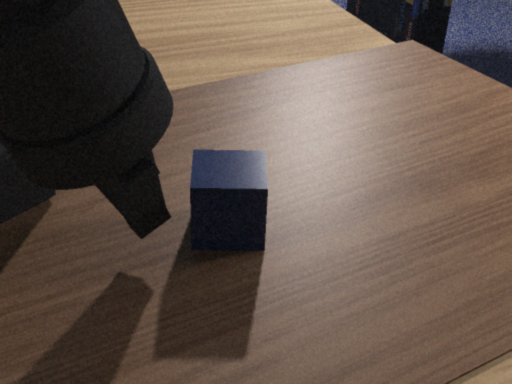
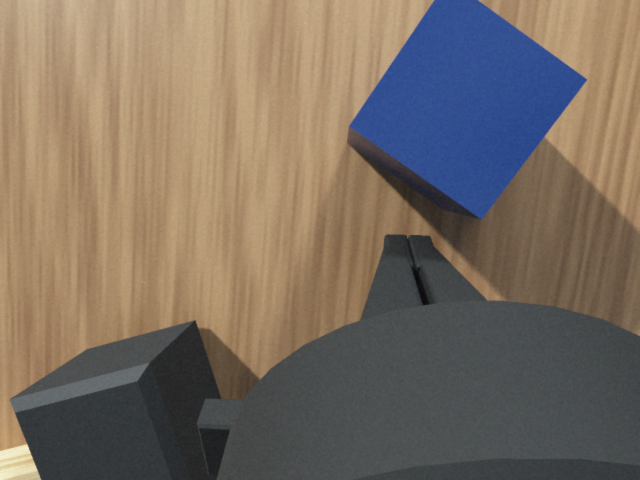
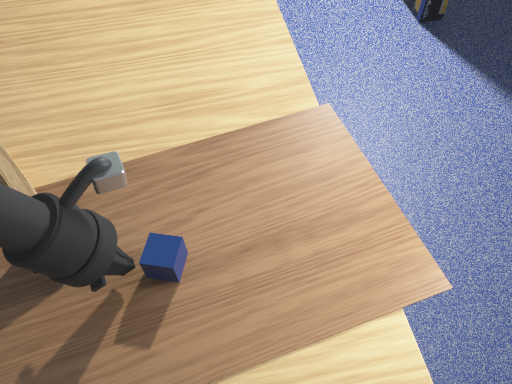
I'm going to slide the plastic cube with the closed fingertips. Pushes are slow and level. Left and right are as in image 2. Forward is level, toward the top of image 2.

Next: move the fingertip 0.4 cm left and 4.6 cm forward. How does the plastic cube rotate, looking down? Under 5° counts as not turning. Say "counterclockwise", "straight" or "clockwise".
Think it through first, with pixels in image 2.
The push goes from [404, 262] to [393, 104].
In image 2, it goes mostly up.
The center of mass is at [445, 116]. Projected to the push's height, it's at [441, 119].
The push's line passes left of the center of mass.
Pushing up, left of the center of mass, turns it clockwise.
Answer: clockwise

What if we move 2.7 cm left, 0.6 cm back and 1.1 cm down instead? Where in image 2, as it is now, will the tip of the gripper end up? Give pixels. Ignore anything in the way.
[317, 274]
